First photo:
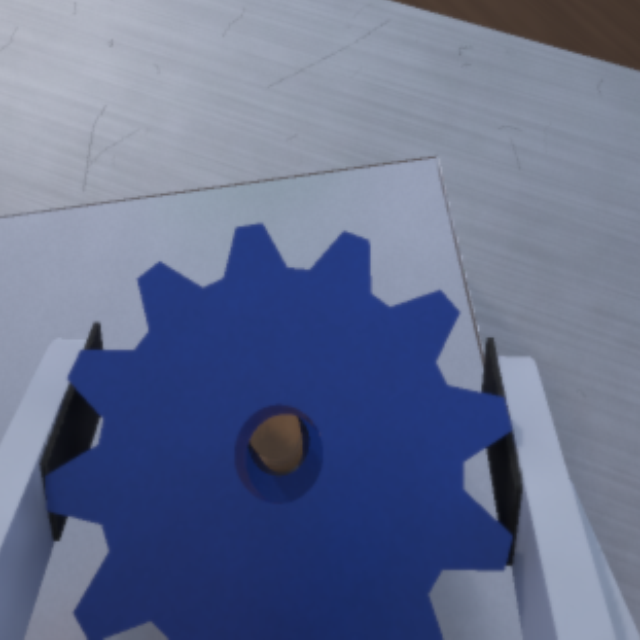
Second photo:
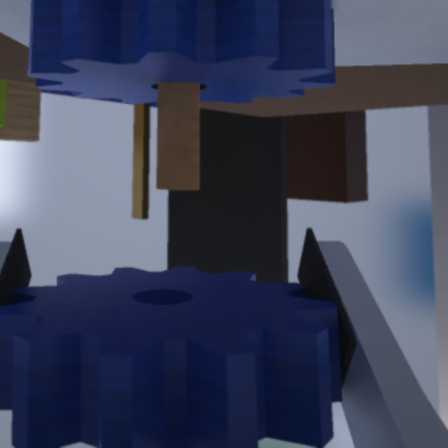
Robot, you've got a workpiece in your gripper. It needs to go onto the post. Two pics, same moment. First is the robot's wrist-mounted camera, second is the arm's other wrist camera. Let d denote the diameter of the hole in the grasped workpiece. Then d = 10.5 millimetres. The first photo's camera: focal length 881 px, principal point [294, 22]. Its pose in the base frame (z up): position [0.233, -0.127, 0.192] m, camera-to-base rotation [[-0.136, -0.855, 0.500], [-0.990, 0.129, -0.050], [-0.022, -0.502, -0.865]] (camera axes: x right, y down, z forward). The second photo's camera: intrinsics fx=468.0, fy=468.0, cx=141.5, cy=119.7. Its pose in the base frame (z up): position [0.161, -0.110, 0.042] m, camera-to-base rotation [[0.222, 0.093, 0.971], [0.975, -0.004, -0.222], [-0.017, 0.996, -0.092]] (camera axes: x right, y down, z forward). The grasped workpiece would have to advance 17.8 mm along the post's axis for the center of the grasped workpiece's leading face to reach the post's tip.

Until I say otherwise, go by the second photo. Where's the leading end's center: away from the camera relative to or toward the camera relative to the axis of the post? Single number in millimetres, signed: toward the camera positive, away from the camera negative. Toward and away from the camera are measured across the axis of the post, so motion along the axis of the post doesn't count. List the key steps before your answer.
Leading end at [162, 296], post at [177, 189]
Gap along the axis ≈ 17.8 mm
Pushed straight on, it lands at [163, 190]
Its miss has a component of 1.5 px toward the camera
Scale that way ≈ 0.31 px/mm
Offset = 1.5 / 0.31 = 4.8 mm
Final answer: +4.8
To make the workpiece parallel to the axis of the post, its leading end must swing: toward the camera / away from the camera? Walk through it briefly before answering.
Leading end at [162, 296]
10 mm back along its center line: [163, 358]
If it were straight, that would be at [161, 357]
The difference has a component of 0.7 px toward the camera
At about 2.47 px/mm, that's 0.7 / 2.47 = 0.3 mm
Its tail end leans asin(0.3 / 10) = 2° that way, so its leading end points away from the camera
Final answer: toward
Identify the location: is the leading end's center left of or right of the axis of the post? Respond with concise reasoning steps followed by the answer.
Leading end at [162, 296], post at [177, 189]
Gap along the axis ≈ 17.8 mm
Pushed straight on, it lands at [163, 190]
Its miss has a component of 13.7 px left
Scale that way ≈ 5.63 px/mm
Offset = 13.7 / 5.63 = 2.4 mm
Final answer: left
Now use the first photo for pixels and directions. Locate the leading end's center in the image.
[285, 458]
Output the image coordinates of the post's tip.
[274, 430]
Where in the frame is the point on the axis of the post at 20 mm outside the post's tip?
[267, 414]
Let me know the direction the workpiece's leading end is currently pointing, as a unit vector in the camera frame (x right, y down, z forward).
[0.05, 0.48, 0.88]
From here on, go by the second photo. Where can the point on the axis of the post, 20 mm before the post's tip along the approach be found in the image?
[176, 301]
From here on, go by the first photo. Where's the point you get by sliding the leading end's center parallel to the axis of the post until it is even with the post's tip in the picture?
[289, 467]
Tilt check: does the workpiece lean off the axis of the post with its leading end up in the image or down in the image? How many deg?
2 deg up
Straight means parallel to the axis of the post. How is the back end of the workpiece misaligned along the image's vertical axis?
Tilted down
